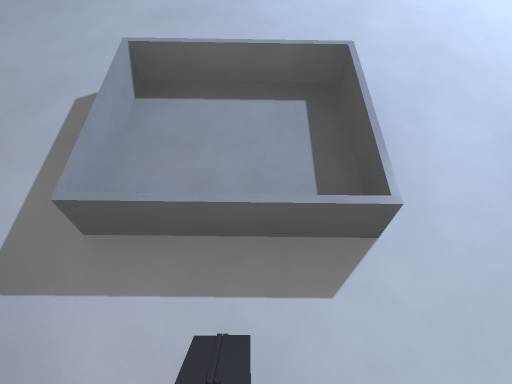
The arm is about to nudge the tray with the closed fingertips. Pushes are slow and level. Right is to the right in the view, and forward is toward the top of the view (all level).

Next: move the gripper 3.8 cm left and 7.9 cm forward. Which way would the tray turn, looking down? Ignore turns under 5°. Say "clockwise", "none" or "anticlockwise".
clockwise

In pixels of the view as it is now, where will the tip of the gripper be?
(156, 177)

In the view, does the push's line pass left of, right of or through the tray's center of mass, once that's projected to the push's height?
Left of it

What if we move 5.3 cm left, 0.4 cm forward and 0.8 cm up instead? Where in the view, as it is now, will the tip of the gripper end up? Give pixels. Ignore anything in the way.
(67, 335)

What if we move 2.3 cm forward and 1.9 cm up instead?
(222, 271)
